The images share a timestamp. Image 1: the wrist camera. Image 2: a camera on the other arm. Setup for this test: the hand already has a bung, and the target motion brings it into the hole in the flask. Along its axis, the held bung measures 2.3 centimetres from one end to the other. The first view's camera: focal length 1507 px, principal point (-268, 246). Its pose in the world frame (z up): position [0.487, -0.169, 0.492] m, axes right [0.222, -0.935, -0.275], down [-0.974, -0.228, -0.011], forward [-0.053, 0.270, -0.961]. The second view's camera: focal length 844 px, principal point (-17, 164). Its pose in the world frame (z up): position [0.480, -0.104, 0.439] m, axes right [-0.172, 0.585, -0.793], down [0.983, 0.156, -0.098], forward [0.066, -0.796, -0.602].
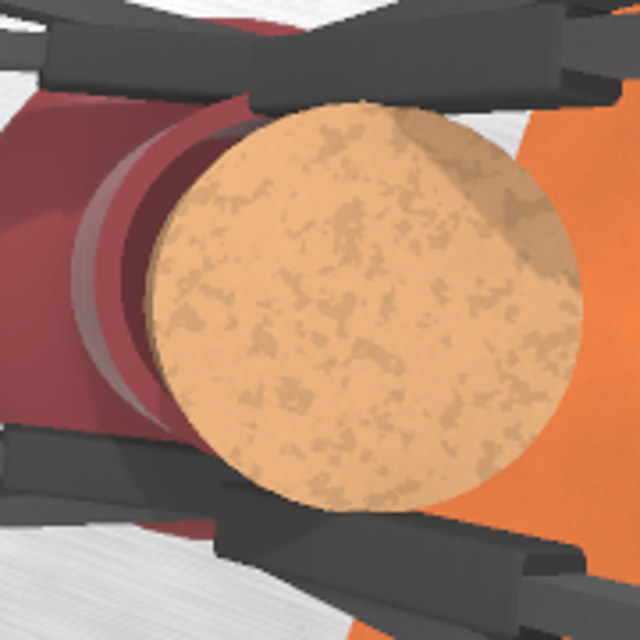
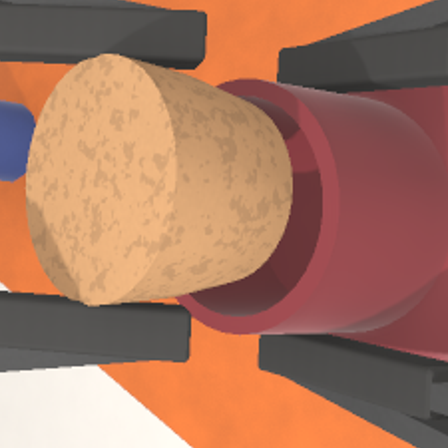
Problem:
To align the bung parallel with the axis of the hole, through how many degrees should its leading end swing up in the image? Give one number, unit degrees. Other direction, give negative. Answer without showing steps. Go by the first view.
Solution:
0

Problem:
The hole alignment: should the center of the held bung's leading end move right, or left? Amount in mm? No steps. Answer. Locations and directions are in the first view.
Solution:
0.1 mm right

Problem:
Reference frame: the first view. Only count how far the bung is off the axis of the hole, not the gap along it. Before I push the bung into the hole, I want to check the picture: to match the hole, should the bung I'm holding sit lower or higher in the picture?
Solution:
higher

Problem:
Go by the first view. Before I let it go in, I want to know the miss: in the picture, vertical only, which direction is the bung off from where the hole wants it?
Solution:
Down

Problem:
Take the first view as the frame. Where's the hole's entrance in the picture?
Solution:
(289, 280)

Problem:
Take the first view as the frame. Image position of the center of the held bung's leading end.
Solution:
(295, 302)

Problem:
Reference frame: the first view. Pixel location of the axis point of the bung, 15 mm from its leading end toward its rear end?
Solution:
(337, 305)

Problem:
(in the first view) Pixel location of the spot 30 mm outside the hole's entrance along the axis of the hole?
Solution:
(381, 282)

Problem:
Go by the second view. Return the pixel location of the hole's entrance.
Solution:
(231, 205)

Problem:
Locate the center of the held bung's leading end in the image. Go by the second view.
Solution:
(218, 189)

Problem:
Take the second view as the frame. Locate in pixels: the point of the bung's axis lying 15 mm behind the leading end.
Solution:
(138, 182)

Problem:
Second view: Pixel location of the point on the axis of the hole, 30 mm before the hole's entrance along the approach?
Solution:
(63, 192)

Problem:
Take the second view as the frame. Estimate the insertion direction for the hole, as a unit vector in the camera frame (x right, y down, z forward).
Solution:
[0.88, 0.08, 0.48]

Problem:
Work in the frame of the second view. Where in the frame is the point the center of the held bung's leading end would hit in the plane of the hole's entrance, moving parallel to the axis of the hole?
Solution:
(231, 191)

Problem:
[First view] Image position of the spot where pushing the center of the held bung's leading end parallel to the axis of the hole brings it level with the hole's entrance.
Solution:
(288, 301)
